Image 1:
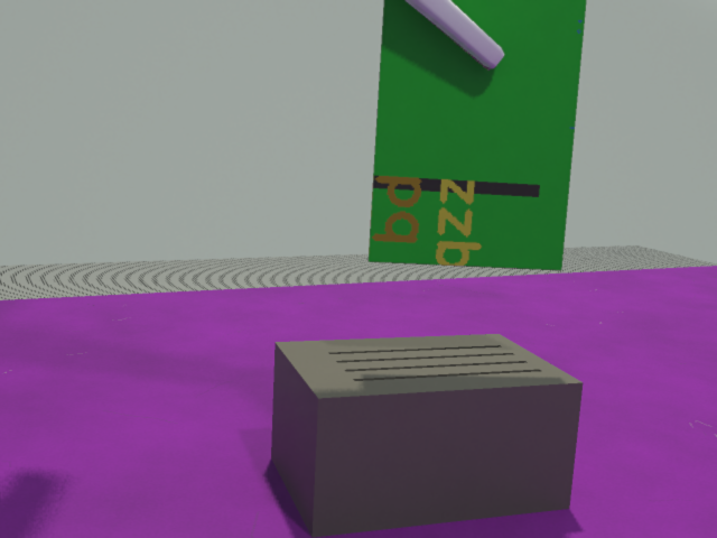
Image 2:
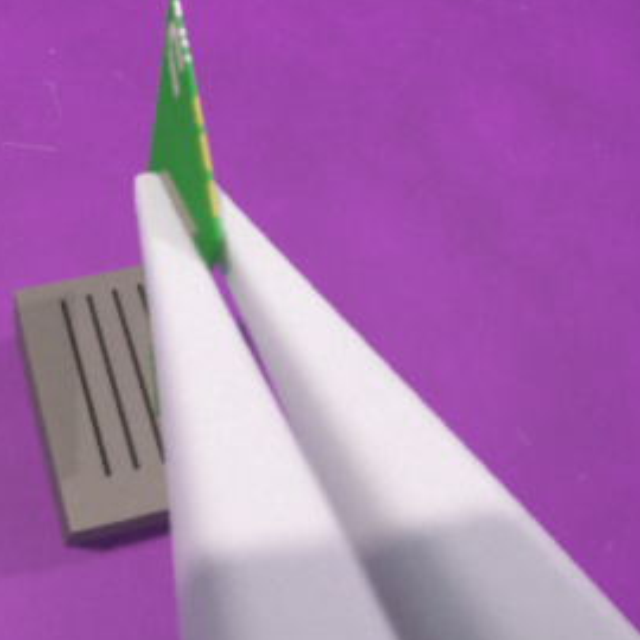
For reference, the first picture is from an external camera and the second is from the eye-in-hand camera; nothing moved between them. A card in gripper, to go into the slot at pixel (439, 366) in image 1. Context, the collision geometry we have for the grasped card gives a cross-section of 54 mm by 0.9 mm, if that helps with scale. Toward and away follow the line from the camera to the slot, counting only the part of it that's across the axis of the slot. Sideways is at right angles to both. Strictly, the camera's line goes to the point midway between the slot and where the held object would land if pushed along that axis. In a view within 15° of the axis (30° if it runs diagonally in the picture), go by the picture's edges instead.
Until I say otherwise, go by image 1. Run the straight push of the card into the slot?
No. Tilt the card's rear end 3° closer to the camera, pivoting on its tip. Roll it 12° counterclockwise, as seen from its rear end. Move the card 0.0052 m left and 0.0021 m closer to the camera. Then push it straight in.
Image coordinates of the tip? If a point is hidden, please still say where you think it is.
[465, 266]
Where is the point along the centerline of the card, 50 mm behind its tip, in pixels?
[480, 80]
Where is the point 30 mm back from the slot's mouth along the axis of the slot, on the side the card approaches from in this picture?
[446, 260]
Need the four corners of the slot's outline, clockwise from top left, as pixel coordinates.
[346, 369], [523, 360], [526, 362], [348, 371]
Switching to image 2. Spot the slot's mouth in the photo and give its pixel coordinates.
[138, 372]
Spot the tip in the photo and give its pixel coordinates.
[149, 315]
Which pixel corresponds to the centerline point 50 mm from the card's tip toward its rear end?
[171, 212]
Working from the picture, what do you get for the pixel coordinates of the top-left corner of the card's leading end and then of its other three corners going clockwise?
[139, 230], [142, 230], [158, 411], [155, 411]
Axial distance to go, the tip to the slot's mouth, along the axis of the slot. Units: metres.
0.0283 m
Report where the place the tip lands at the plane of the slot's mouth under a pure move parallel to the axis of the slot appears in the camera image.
[134, 354]
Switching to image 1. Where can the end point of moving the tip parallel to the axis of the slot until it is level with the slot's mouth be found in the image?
[458, 365]
